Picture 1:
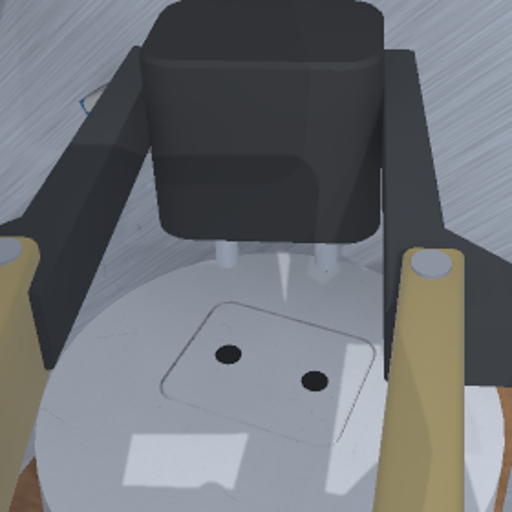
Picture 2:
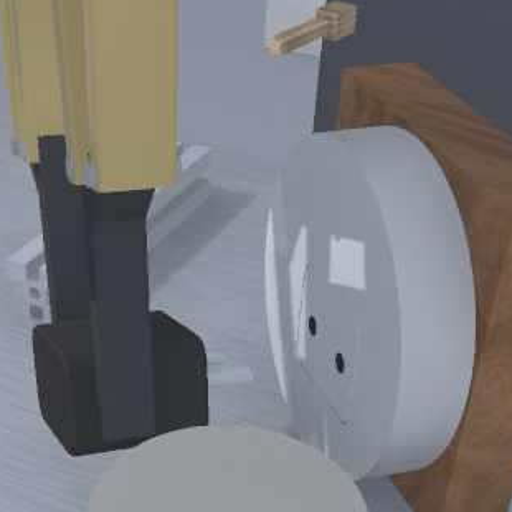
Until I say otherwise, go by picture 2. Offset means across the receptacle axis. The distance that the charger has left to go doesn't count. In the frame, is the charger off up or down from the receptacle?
down
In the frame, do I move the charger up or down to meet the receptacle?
up
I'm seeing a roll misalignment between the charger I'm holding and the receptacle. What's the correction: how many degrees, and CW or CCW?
17° CW
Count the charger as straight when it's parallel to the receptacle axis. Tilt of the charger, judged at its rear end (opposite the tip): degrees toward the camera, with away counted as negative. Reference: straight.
3°
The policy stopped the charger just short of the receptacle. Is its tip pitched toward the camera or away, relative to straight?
Its tip is pitched away from the camera.
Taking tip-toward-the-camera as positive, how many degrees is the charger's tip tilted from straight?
-3 degrees
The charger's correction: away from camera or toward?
Toward the camera.
